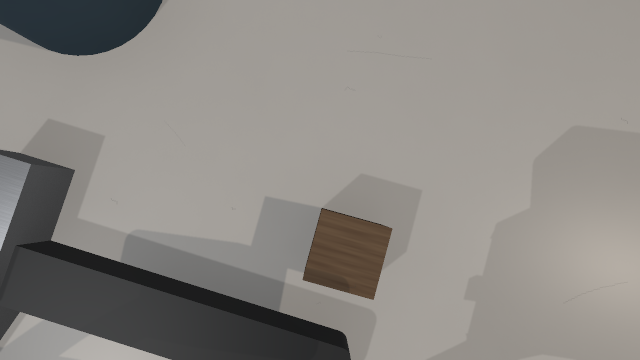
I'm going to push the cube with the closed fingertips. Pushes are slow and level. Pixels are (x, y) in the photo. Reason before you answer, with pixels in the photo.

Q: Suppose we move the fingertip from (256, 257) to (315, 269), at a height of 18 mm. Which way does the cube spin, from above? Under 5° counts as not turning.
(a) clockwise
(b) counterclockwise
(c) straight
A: Center of mass: (345, 249)
Looking along the push, its line passes 11 mm right of the center of mass.
Pushing on the right turns it counterclockwise.
Answer: b
